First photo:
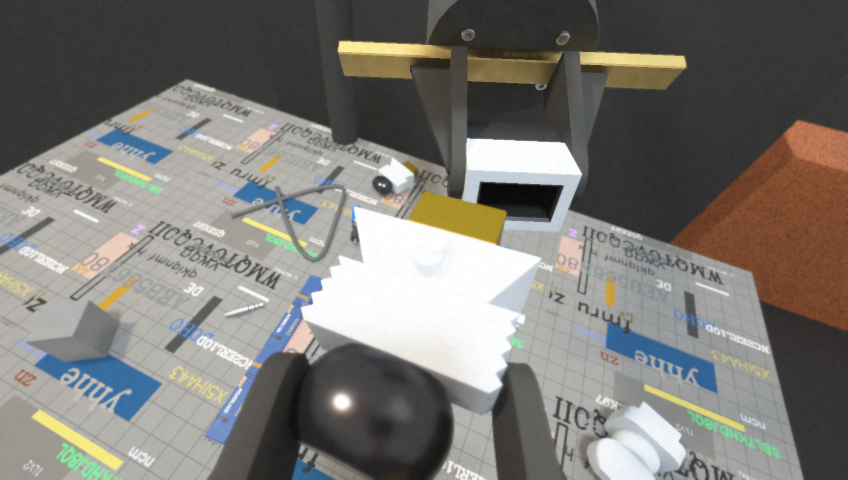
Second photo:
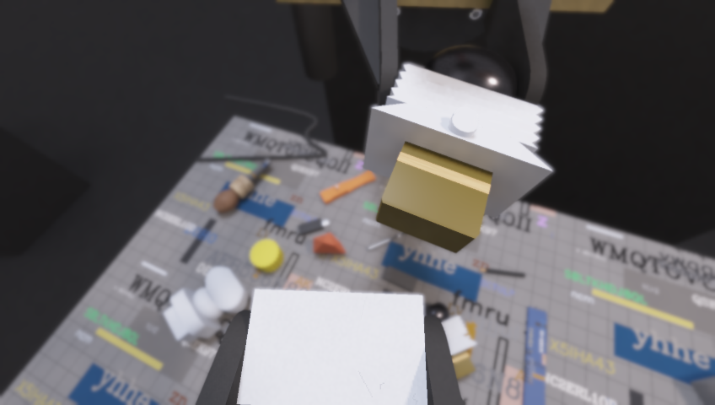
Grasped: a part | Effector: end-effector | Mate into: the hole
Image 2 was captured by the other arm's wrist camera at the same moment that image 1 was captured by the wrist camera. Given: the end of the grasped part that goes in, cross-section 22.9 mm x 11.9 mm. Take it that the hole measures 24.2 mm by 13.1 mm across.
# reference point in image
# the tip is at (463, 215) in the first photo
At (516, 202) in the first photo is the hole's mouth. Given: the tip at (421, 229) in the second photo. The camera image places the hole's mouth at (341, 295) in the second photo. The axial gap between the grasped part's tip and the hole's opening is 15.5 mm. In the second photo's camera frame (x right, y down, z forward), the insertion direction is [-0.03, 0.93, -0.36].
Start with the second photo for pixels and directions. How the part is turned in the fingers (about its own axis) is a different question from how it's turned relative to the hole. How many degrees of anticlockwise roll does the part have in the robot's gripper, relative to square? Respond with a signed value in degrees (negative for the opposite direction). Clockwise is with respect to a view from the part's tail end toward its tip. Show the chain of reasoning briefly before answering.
Across its tip, its midline runs from (379, 212) to (465, 246)
Square in the fingers, that would run from (378, 214) to (466, 245)
So it's rolled about 3° anticlockwise
=> 3
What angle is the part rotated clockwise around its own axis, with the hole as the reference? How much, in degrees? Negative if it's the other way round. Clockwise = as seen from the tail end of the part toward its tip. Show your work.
Across its tip, its midline runs from (379, 212) to (465, 246)
Matched to the hole, that would run from (378, 213) to (465, 246)
So it's rolled about 2° anticlockwise
=> -2
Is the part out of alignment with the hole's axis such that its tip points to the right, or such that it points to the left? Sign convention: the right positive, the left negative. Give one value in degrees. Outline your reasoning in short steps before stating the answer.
Tip at (421, 229)
50 mm back along its center line: (465, 94)
If it were straight, that would be at (413, 70)
The difference has a component of 54.8 px to the right
At about 3.29 px/mm, that's 54.8 / 3.29 = 16.7 mm
Its tail end leans asin(16.7 / 50) = 20° that way, so its tip points to the left
=> -20
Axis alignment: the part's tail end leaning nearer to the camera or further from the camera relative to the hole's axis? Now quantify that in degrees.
8 degrees further
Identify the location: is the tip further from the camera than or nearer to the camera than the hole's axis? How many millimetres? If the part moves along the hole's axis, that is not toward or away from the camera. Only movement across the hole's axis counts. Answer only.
4.6 mm nearer
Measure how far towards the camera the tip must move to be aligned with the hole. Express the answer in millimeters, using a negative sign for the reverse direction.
-4.6
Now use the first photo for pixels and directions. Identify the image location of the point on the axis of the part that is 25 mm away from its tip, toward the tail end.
(430, 286)
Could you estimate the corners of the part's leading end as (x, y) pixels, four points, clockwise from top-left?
(427, 191), (505, 210), (499, 239), (427, 220)
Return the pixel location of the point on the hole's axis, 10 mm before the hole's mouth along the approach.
(522, 223)
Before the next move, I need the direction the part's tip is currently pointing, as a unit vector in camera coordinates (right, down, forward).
[0.38, -0.70, 0.60]
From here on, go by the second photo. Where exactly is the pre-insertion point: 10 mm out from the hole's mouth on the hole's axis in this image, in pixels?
(343, 254)
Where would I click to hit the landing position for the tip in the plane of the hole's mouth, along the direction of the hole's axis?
(424, 297)
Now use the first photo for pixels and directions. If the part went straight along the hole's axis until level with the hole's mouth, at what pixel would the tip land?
(461, 184)
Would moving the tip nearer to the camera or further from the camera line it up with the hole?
further
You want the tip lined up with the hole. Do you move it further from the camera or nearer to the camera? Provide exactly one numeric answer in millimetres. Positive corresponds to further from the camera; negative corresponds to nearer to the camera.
11.5
